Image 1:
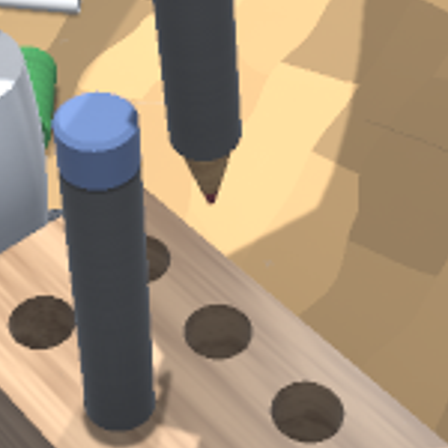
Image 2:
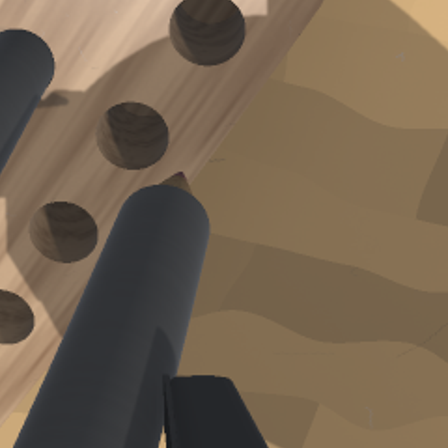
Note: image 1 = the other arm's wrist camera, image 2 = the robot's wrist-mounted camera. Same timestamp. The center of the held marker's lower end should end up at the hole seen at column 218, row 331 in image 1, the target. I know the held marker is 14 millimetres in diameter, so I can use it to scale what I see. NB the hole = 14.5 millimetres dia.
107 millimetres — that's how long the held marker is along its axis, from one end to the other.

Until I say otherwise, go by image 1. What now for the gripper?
Tilt the held marker's tail end 3° to the right and 3° further from the camera, pivoting on its leading end. Move the held marker 1 mm to the right and 12 mm nearer to the camera. Then push it straight in.
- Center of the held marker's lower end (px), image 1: (211, 202)
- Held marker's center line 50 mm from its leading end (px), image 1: (194, 18)
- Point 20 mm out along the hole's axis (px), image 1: (217, 268)
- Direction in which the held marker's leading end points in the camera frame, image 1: [0.09, 0.70, 0.71]
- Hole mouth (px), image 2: (132, 136)
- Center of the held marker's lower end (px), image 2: (180, 175)
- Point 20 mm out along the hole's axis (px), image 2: (120, 179)
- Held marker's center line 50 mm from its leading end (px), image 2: (128, 330)
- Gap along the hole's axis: 27 mm
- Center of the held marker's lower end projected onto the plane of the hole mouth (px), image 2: (188, 117)
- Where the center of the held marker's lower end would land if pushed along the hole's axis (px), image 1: (211, 288)

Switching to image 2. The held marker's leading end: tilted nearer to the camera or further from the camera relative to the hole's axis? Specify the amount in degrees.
Further, 1°

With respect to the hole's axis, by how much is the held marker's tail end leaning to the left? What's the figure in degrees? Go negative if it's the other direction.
4

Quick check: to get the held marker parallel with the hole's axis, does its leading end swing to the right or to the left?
Left

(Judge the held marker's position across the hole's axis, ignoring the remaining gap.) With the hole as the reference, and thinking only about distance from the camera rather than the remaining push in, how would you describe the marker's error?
Closer to the camera than the target

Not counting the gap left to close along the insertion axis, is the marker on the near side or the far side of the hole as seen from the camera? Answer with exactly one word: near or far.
near
